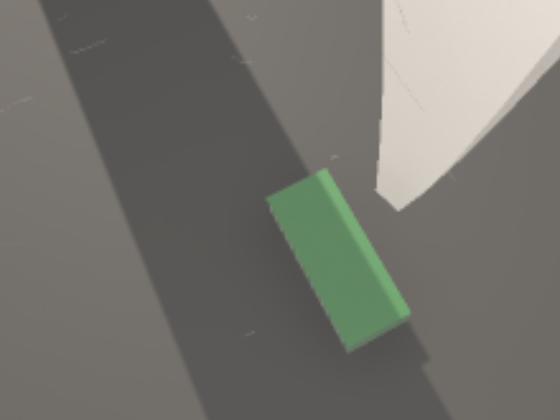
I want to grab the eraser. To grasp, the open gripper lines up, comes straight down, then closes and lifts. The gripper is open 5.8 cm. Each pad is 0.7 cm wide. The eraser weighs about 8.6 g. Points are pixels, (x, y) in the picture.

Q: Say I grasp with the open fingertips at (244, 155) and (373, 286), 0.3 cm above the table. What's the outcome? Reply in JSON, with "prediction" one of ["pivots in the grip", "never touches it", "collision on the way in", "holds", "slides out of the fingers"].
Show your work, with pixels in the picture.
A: Way in: a finger hits the eraser at (391, 283).
Answer: {"prediction": "collision on the way in"}
